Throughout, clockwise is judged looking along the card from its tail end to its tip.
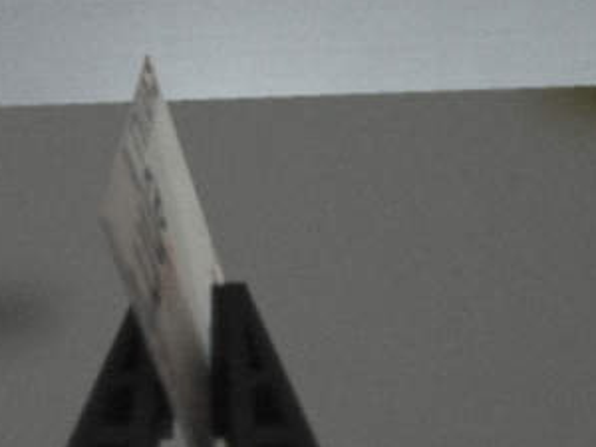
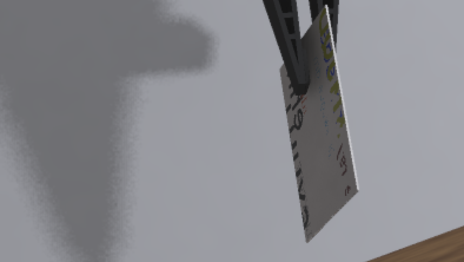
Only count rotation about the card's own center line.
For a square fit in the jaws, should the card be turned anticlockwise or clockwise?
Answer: Clockwise

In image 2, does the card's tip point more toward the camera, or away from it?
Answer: Toward

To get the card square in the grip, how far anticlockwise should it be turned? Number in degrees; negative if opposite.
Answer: -17
